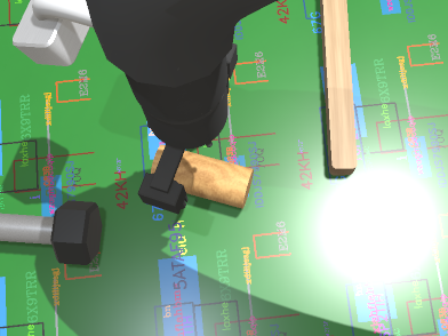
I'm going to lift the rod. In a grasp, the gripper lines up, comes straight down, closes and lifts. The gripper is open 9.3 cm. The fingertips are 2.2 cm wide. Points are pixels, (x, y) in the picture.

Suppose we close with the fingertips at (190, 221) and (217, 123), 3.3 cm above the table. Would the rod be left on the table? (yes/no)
yes
